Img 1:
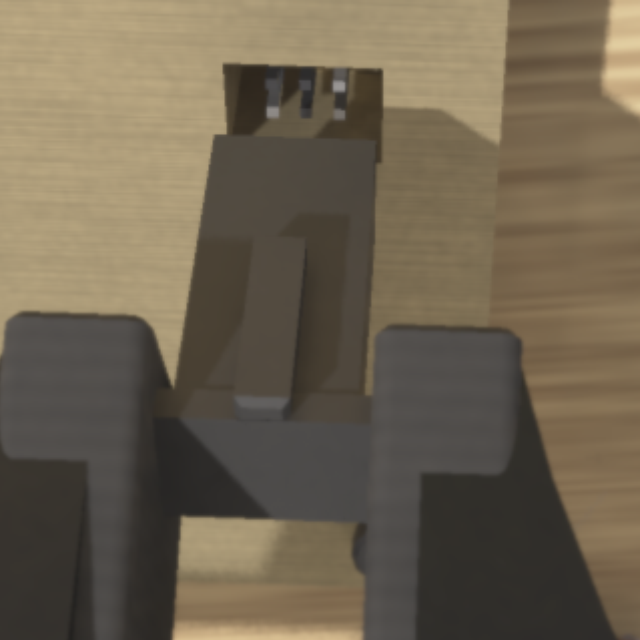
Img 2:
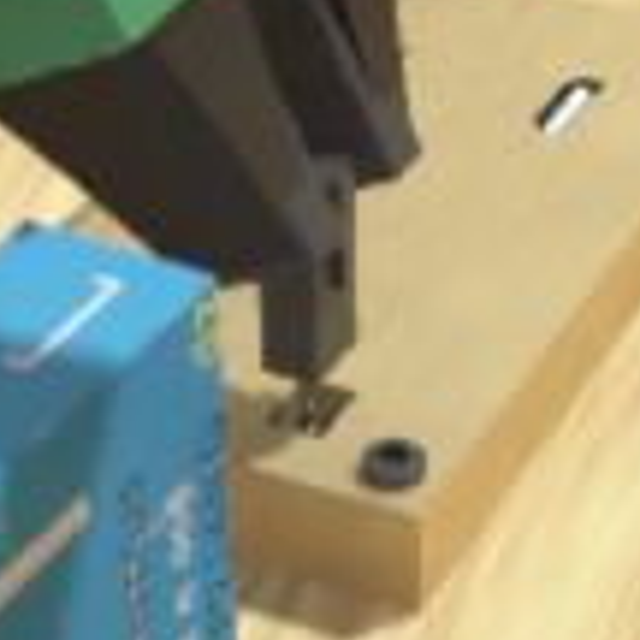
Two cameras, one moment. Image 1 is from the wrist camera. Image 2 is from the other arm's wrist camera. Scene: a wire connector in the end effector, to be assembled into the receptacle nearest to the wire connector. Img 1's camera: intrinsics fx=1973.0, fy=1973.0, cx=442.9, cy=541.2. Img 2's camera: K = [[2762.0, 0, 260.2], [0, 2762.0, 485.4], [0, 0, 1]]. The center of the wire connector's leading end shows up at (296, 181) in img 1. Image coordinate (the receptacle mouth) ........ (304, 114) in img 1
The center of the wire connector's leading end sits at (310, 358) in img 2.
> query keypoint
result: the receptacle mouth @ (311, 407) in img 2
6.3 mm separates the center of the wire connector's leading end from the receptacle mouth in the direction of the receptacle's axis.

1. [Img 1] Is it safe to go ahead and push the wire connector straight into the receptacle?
Yes. It's lined up and straight, so slide it straight in.

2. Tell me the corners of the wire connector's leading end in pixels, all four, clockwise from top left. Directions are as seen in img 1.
(214, 131), (376, 136), (375, 228), (220, 223)

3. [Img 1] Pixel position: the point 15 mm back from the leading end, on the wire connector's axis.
(277, 360)

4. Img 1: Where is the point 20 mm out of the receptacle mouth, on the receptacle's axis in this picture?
(279, 343)

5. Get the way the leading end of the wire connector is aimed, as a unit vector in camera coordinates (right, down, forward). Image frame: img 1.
[0.02, -0.74, 0.67]

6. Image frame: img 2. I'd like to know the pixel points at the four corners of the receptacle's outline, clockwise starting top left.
(303, 376), (360, 392), (320, 440), (262, 423)

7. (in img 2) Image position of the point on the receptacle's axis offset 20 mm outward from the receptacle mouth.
(306, 247)

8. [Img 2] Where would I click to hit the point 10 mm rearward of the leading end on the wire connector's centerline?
(307, 278)

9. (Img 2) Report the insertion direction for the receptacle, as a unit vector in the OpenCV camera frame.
[0.04, 0.79, 0.62]

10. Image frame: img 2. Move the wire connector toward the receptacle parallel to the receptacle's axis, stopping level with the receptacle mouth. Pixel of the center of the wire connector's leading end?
(311, 407)

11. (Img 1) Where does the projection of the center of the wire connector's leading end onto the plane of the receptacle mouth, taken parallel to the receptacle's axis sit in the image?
(304, 114)
